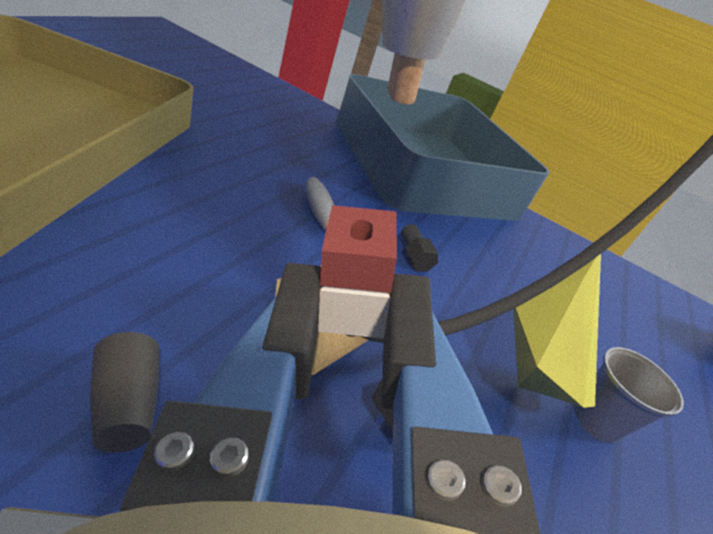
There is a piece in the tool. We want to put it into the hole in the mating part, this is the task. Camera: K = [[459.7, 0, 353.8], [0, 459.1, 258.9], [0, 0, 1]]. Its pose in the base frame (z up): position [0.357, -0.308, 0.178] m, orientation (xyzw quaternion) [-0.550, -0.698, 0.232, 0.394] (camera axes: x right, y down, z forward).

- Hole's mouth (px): [361, 229]
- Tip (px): [400, 95]
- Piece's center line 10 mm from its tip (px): [414, 36]
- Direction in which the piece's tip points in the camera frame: [-0.16, 0.75, 0.64]
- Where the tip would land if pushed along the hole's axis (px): [382, 230]
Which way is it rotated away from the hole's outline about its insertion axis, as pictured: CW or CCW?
CCW
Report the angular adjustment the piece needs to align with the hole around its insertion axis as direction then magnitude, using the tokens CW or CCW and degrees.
CW 12
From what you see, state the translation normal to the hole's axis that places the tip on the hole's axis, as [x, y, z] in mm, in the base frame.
[0.6, -4.4, -1.0]
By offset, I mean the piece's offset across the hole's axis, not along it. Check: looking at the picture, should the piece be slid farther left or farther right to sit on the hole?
Farther left
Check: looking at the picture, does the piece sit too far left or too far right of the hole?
Too far right
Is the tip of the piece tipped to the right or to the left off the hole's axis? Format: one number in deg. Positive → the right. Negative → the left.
-5
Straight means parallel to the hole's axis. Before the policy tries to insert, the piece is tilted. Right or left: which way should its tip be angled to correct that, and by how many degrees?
Right, 5 degrees
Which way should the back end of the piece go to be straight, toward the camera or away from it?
Away from the camera, by 3°.
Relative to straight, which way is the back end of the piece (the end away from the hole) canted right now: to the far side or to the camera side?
Camera side
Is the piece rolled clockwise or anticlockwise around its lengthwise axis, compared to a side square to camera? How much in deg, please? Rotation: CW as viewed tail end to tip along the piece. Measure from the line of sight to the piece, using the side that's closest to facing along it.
17 degrees anticlockwise
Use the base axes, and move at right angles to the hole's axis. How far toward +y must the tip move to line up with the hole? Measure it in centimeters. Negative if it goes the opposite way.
-0.44
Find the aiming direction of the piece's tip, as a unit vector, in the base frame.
[-0.06, 0.13, -0.99]
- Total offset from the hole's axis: 0.45 cm
